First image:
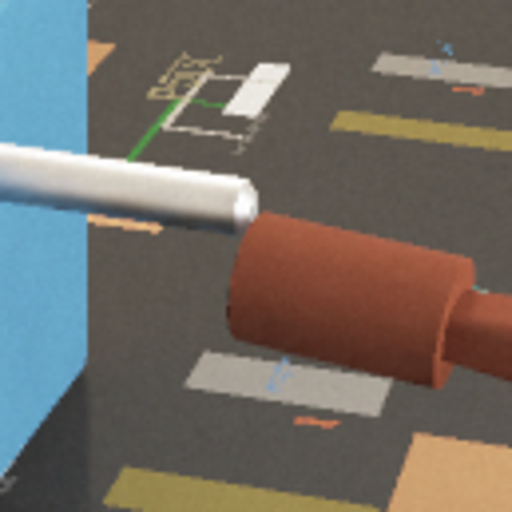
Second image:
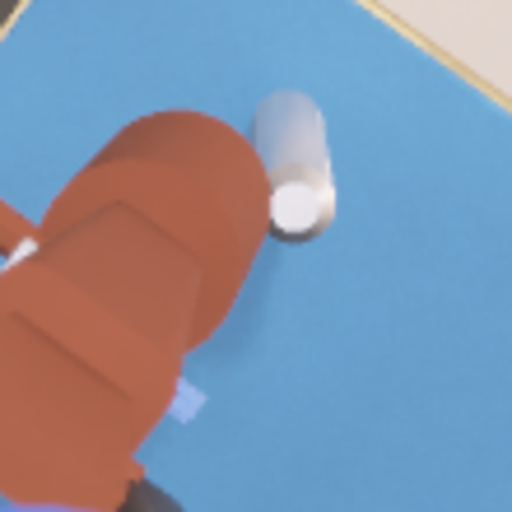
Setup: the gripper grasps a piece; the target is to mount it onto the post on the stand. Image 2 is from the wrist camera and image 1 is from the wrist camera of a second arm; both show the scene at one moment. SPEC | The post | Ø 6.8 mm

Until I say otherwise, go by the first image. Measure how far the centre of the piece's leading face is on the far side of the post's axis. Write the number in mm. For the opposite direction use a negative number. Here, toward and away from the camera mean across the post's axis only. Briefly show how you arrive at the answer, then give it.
The first image: leading end at [249, 276], post at [254, 209]
The second image: leading end at [179, 200], post at [294, 207]
Let g be the gap along the axis, d the offset away from the first image's camera, and s the offset downward in the first image
s ≈ 7.6 mm
In the first image it looks 0.6 mm out along the axis: 0.98 g + 0.22 d = 0.6
In the second image it looks -1.4 mm out along the axis: 0.21 g + 0.89 d + 0.4 s = -1.4
Solving: g = 1.8 mm, d = -5.4 mm
Answer: -5.4
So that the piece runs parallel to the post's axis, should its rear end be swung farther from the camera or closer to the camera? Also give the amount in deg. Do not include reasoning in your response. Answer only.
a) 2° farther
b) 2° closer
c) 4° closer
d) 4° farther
d
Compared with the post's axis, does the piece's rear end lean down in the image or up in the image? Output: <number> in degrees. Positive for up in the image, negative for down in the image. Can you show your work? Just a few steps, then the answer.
Leading end at [249, 276]
30 mm back along its center line: [501, 335]
If it were straight, that would be at [508, 315]
The difference has a component of 20.5 px down in the image
At about 9.06 px/mm, that's 20.5 / 9.06 = 2.3 mm
Its rear end leans asin(2.3 / 30) = 4° that way, so its leading end points up in the image
Answer: -4
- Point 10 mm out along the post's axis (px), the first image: [337, 221]
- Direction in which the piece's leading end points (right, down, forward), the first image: [-0.93, -0.26, 0.25]
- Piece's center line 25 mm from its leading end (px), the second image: [135, 263]
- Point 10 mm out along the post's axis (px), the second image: [297, 234]
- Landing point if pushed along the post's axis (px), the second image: [180, 195]
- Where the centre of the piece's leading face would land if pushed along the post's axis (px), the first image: [234, 273]
